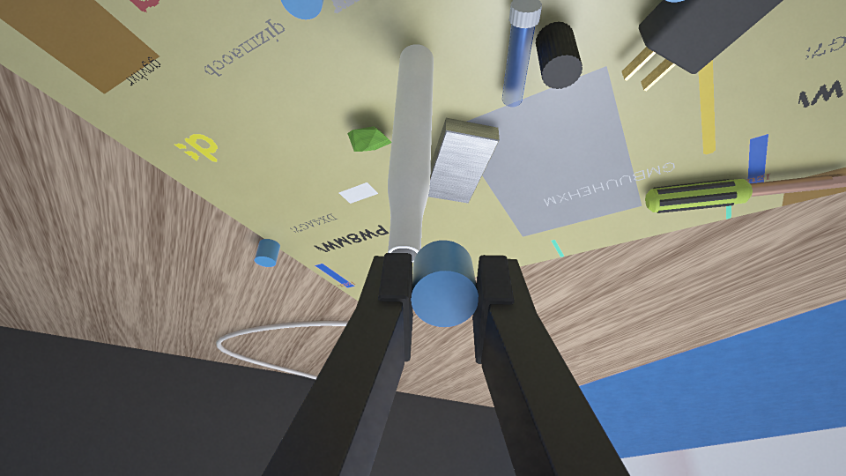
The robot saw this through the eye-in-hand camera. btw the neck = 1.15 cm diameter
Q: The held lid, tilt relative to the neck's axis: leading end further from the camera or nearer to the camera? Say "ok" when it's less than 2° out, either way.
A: Further

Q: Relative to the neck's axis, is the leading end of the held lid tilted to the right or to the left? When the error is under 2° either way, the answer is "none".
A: none

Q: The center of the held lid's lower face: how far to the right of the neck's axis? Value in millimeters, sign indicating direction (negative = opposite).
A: 12.1

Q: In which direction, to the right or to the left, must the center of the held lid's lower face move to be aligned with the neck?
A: Left

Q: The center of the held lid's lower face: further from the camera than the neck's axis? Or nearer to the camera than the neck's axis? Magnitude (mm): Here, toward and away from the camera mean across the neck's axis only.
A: Nearer, 24.9 mm

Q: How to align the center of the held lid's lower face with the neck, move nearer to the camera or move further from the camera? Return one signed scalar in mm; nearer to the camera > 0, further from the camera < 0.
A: -24.9
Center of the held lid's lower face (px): [442, 266]
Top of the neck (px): [404, 255]
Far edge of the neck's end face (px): [404, 263]
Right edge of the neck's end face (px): [420, 255]
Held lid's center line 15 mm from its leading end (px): [444, 296]
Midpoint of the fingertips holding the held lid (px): [444, 287]
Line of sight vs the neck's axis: 58.7°
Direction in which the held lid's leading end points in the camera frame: [0.01, -0.44, 0.90]
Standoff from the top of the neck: 18.2 mm
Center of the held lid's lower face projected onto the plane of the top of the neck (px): [443, 213]
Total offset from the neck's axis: 27.7 mm
